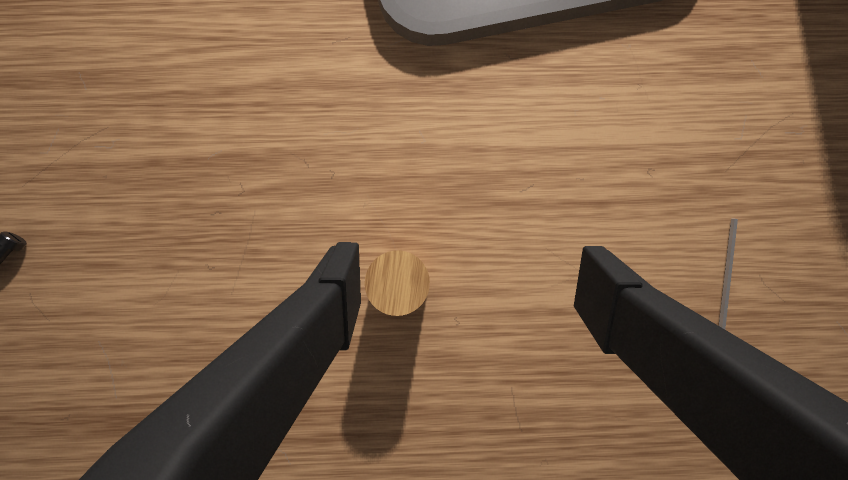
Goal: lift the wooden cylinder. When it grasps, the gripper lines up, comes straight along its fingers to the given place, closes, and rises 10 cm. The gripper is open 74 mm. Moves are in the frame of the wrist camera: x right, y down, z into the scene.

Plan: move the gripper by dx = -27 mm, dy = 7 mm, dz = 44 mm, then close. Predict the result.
It slips out as the fingers close.

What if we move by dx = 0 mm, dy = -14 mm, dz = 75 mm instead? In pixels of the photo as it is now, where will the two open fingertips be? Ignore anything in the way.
(381, 234) and (525, 236)

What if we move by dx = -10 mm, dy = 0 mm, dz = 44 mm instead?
(353, 266) and (520, 268)

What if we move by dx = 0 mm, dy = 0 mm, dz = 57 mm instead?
(377, 265) and (535, 267)

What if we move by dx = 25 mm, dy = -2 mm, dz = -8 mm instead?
(435, 270) and (664, 273)
